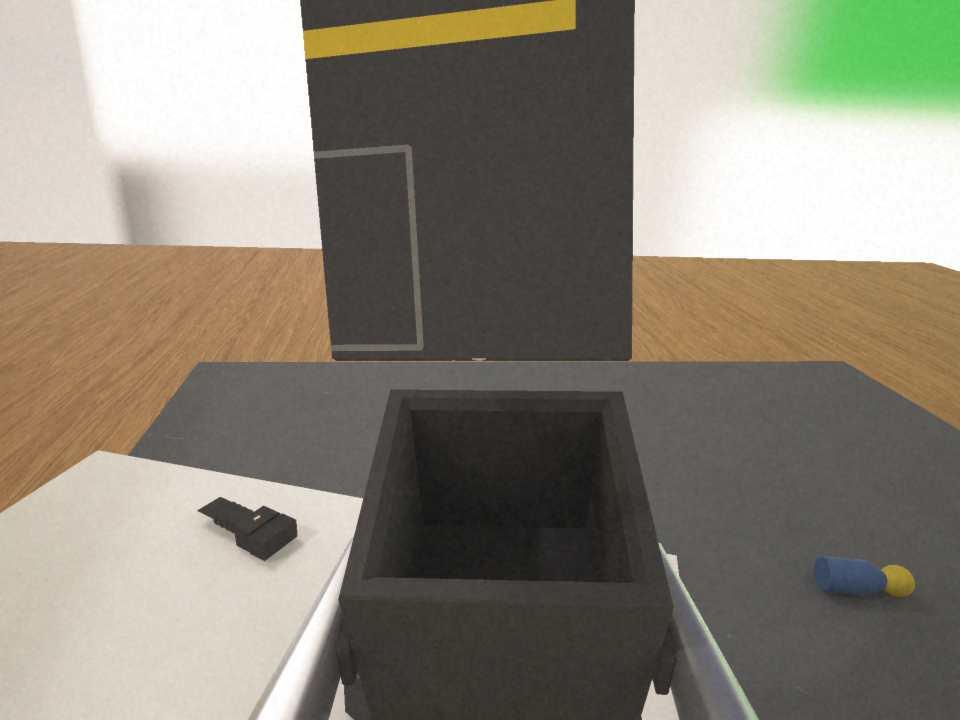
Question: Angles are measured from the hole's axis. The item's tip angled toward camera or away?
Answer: toward

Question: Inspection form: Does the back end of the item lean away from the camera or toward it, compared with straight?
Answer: The back end leans 25° away from the camera.

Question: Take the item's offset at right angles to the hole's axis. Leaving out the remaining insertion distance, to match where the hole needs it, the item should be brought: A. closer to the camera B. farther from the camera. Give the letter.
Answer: A

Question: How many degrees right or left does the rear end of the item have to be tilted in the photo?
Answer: 2° right.

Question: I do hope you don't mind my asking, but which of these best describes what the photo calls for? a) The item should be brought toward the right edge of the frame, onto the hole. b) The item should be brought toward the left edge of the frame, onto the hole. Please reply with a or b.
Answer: a
